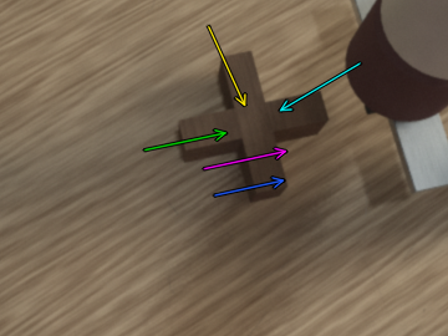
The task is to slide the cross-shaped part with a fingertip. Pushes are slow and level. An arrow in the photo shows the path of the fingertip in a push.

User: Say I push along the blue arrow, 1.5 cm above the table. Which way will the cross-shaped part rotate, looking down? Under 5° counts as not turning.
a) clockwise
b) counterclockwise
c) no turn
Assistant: b
